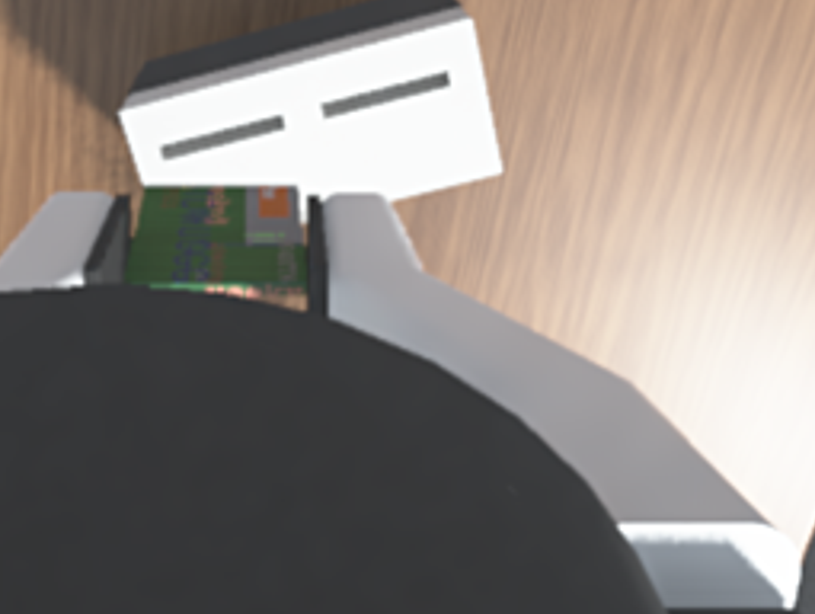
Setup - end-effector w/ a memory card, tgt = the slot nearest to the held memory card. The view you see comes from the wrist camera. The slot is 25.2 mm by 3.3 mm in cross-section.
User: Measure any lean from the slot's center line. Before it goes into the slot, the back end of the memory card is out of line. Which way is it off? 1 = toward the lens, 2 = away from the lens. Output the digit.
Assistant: 2
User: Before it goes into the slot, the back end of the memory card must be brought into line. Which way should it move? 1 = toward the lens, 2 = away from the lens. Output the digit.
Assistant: 1
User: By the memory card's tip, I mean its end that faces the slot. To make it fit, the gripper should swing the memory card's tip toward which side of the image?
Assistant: Right
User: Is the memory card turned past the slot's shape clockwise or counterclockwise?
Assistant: clockwise
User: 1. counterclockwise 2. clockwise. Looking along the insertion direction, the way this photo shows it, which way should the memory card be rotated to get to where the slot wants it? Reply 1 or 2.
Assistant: 1
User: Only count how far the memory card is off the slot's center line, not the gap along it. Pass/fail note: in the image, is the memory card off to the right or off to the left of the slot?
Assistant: Off to the right
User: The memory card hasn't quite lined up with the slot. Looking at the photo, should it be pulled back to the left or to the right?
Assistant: It should be pulled back to the left.
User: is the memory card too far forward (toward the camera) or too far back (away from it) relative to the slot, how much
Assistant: too far forward, 4 mm
